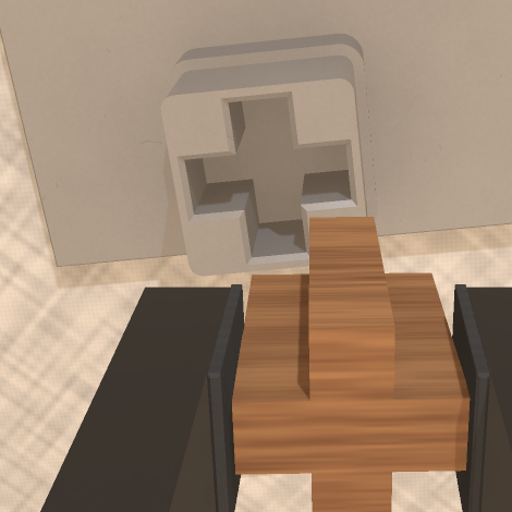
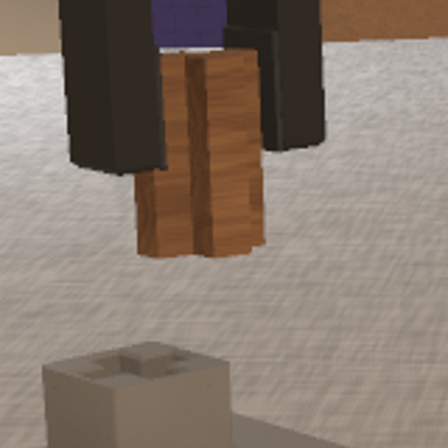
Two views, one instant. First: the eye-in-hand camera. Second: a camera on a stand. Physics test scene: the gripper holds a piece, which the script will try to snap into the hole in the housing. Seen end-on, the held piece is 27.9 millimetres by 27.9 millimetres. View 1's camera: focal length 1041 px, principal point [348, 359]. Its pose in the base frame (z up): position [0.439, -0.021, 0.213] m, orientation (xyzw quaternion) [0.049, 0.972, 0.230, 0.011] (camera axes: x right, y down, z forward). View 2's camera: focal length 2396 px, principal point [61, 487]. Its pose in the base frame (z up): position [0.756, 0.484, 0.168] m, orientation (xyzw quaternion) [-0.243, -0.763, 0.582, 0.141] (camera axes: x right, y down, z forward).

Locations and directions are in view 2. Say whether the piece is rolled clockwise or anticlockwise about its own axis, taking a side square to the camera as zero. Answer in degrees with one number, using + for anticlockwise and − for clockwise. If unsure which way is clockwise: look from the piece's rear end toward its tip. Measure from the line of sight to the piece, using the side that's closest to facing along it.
+29
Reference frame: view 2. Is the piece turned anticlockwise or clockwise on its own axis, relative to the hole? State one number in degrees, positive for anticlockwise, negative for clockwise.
-6
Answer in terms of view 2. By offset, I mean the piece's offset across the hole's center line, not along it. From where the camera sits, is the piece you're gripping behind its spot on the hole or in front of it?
In front
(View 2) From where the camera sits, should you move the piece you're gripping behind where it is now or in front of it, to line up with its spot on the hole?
Behind
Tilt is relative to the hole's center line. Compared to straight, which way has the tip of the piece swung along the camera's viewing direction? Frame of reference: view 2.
Toward the camera
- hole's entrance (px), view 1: [268, 181]
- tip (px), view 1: [342, 303]
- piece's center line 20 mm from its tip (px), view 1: [345, 354]
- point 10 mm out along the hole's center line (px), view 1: [264, 199]
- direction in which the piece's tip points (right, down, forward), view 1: [-0.03, -0.41, 0.91]
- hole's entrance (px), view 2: [134, 363]
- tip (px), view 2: [201, 250]
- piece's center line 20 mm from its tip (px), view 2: [197, 161]
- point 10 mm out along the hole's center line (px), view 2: [132, 321]
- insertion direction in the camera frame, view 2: [0.07, 0.96, 0.28]
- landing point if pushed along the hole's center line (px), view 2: [207, 363]
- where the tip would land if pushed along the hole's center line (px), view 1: [342, 243]
